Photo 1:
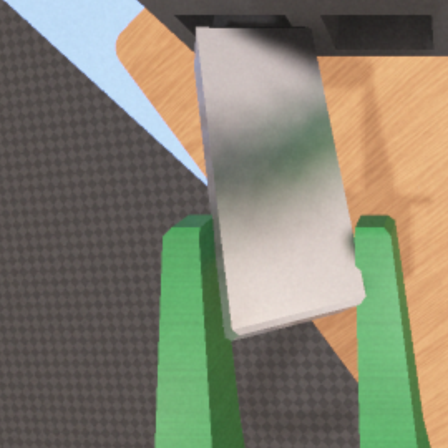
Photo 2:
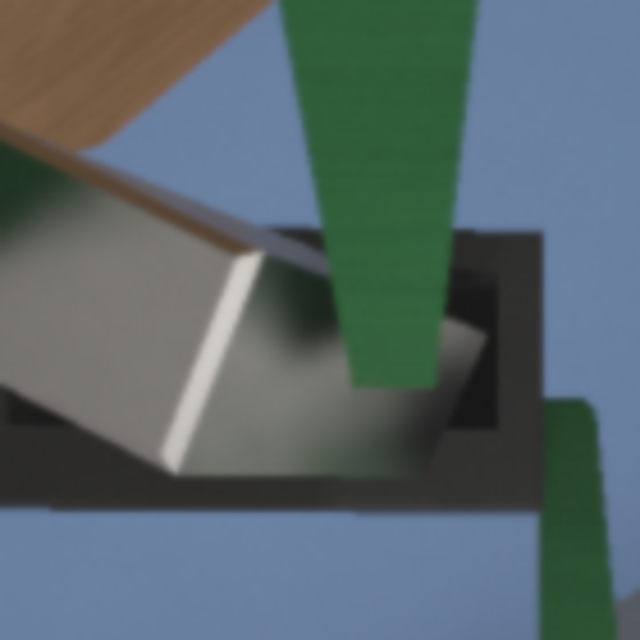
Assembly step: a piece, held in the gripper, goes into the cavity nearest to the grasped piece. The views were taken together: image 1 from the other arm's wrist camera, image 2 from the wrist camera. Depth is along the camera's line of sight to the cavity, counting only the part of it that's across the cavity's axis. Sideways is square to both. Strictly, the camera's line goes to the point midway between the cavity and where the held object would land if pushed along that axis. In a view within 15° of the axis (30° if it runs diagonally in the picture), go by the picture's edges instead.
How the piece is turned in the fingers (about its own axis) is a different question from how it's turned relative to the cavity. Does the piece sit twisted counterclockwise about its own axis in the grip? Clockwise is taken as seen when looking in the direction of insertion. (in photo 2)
no
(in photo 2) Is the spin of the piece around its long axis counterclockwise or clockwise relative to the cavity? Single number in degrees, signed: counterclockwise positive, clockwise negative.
-26
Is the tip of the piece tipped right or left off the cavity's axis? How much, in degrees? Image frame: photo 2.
right, 15°
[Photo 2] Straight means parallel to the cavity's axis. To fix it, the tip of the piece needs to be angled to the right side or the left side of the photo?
It needs to be angled to the left side.
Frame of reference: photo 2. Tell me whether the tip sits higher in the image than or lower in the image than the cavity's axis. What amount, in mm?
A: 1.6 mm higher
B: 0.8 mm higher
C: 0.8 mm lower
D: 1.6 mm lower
D
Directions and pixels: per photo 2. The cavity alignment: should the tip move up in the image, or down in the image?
up
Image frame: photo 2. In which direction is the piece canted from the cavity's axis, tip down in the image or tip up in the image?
up
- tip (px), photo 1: [251, 44]
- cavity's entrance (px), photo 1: [244, 33]
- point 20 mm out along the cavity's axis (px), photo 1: [232, 124]
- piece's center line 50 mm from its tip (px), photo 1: [290, 290]
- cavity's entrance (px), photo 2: [392, 350]
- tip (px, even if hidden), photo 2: [366, 361]
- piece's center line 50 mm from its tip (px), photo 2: [116, 303]
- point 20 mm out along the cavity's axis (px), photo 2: [376, 322]
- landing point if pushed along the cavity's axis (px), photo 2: [369, 365]
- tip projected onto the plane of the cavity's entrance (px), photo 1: [253, 30]
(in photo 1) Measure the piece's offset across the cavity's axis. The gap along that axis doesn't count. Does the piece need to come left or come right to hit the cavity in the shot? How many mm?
Left, 1.6 mm
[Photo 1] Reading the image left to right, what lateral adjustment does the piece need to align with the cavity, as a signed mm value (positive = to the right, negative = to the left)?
-1.6 mm
